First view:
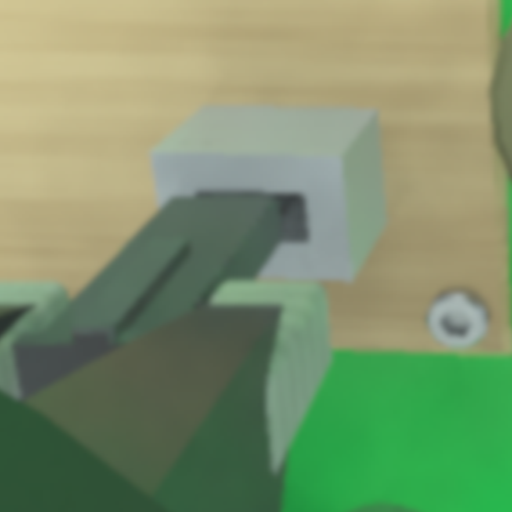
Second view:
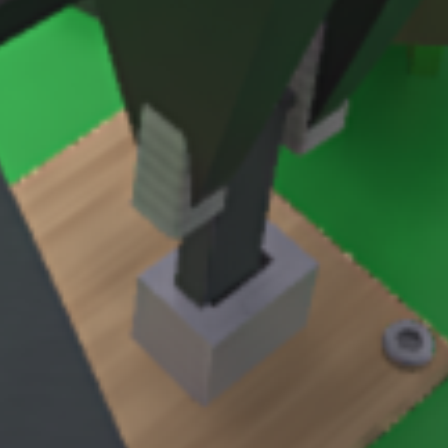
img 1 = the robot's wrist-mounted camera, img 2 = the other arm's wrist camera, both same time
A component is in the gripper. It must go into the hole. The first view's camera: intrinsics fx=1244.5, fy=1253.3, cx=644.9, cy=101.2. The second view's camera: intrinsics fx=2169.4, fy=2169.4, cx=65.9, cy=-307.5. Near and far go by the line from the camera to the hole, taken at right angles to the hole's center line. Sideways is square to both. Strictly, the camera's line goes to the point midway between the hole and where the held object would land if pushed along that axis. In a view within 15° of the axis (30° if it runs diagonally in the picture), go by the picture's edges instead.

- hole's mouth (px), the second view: (229, 269)
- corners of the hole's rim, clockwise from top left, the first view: (193, 189), (305, 192), (310, 244), (200, 241)
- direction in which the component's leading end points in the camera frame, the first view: [0.00, -0.30, 0.95]
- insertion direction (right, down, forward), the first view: [0.07, -0.34, 0.94]
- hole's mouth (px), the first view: (252, 217)
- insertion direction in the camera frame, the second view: [-0.05, 0.77, 0.63]
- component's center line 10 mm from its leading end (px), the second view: (225, 221)
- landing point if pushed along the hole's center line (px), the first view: (229, 215)
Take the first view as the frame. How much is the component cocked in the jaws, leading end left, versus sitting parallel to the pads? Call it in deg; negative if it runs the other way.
0
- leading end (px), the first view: (227, 218)
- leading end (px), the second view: (215, 276)
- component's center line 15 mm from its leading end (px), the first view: (171, 287)
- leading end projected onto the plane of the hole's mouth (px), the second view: (215, 279)
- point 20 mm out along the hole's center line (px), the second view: (245, 167)
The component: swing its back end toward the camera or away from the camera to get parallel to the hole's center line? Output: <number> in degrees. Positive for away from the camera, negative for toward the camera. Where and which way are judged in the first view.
5
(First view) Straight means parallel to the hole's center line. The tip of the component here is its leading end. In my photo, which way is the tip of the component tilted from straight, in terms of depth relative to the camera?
Away from the camera
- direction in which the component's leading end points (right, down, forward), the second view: [-0.07, 0.82, 0.57]
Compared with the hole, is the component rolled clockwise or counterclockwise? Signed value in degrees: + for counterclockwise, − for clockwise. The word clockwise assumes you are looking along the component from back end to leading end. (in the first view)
1
